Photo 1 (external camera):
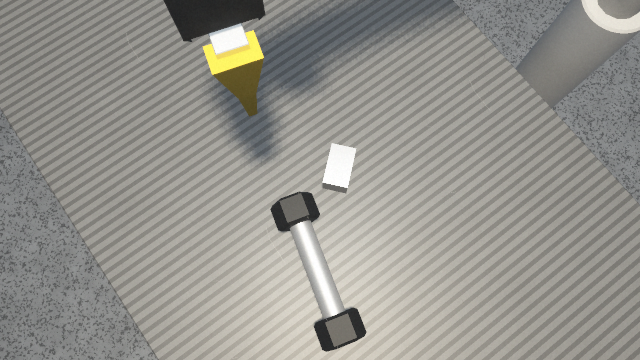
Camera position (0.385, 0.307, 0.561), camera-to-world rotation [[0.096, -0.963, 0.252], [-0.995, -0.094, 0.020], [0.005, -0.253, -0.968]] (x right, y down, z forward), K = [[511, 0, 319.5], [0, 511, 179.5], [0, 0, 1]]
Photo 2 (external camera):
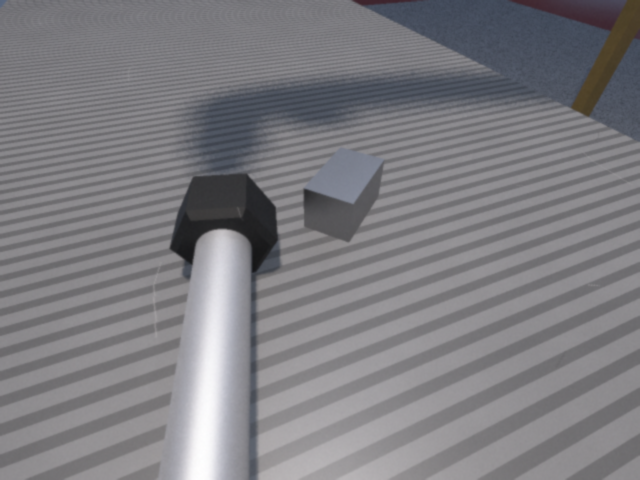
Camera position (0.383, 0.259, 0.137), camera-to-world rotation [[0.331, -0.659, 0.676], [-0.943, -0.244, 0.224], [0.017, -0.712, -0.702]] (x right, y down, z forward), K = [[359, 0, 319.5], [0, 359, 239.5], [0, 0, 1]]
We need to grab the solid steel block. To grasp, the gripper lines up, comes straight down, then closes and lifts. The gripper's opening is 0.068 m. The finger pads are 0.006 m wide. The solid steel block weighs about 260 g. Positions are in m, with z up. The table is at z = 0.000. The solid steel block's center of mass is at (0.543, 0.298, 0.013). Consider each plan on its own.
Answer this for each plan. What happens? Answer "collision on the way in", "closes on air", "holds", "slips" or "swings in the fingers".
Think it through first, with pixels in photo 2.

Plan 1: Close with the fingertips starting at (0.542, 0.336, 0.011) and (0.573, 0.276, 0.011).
Open fingertips: (281, 184) and (392, 176)
Their height above the table: 0.011 m
Way in: clear.
The fingers overlap it by 0.016 m from their tips.
They meet a corner or a slope.
That's too steep for friction to hold.
Answer: slips

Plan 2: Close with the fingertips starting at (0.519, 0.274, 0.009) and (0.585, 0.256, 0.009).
Open fingertips: (375, 235) and (427, 175)
Their height above the table: 0.009 m
Way in: clear.
Between the pads: nothing. They close 0.010 m to the side of it.
Answer: closes on air
